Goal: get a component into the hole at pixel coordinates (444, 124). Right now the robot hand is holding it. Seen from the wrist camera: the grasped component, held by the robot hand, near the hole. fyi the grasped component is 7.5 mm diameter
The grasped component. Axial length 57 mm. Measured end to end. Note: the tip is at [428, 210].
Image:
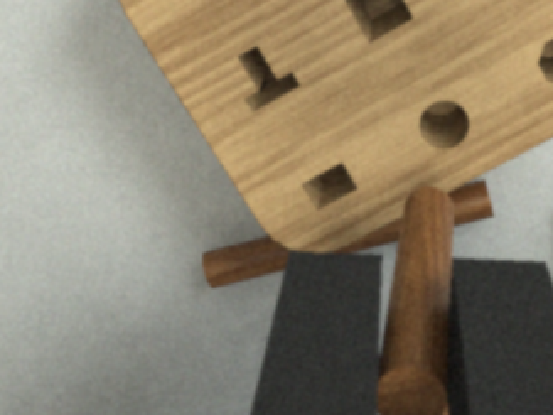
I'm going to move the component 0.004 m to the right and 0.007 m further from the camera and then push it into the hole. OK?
No. That move goes the wrong way. Swing the component's rear end 3° to the right, pivoting on its tip. Move the component 0.004 m to the right and 0.007 m nearer to the camera. Then guide it straight in.
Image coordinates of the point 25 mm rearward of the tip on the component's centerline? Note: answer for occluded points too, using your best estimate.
[422, 276]
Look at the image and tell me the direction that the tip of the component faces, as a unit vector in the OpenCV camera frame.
[0.10, -0.35, 0.93]
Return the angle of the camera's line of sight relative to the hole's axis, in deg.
16
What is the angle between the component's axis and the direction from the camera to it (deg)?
20
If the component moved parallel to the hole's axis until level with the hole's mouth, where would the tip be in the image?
[425, 170]
